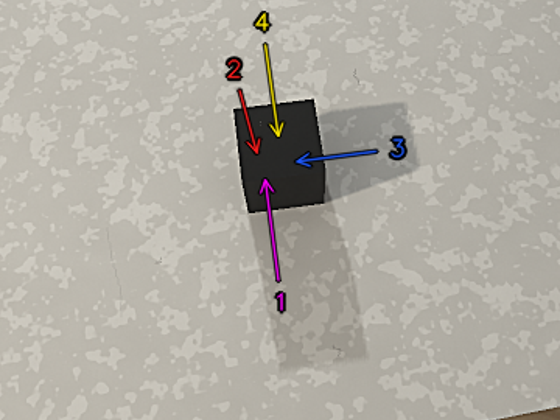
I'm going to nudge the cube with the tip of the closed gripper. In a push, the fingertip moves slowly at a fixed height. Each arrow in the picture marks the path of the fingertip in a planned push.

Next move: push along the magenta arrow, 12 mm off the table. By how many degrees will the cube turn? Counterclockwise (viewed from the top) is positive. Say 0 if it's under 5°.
-29
